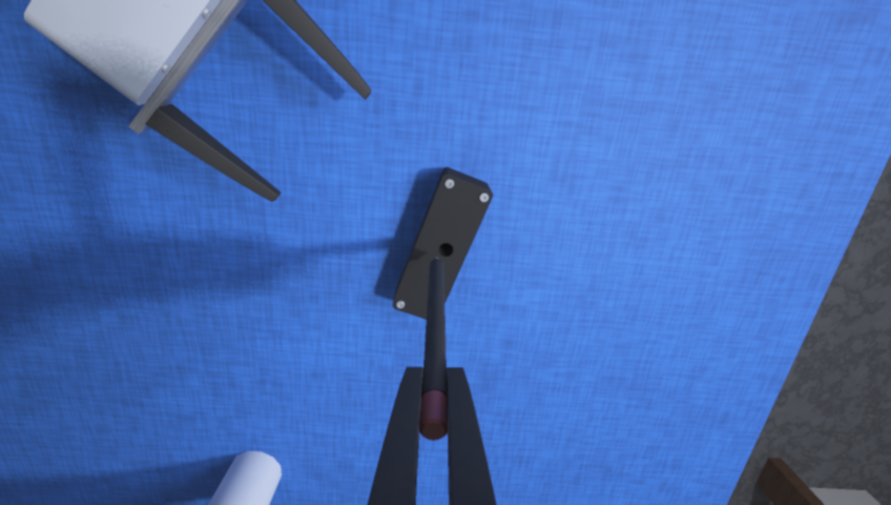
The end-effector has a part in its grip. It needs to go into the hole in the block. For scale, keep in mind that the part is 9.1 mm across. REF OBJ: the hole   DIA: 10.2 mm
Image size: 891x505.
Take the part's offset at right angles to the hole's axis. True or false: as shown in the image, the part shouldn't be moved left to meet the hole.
True
